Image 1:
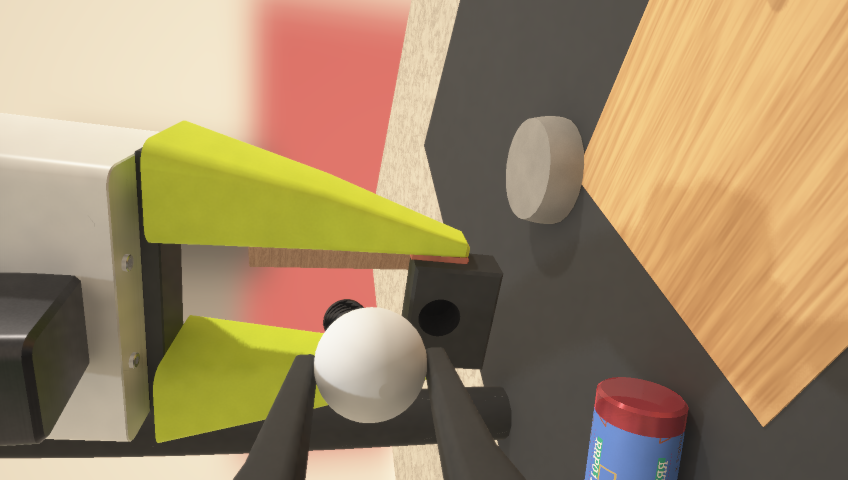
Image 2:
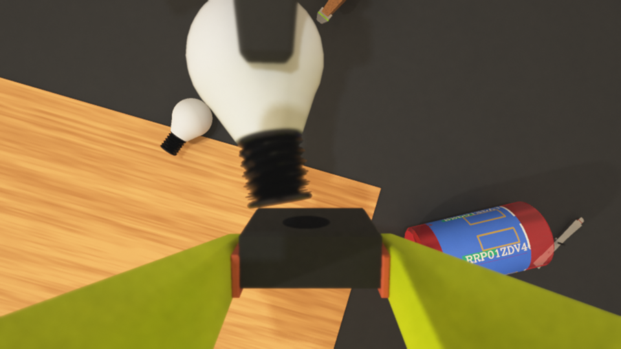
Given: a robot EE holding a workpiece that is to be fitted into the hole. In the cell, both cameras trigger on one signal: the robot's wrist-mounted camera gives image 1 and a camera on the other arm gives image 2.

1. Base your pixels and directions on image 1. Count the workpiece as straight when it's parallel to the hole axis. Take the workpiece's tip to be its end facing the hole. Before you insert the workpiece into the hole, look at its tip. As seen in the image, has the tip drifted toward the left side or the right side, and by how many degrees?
The left side, 15 degrees
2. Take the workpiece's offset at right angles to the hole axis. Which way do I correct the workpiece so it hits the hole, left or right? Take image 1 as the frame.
right
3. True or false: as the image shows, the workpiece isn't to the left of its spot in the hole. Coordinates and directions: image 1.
False
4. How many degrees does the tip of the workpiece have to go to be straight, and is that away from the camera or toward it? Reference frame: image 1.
7°, toward the camera
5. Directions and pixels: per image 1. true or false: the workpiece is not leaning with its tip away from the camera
false
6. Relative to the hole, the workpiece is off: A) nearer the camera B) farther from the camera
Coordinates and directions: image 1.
A
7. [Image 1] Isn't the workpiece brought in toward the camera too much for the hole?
Yes
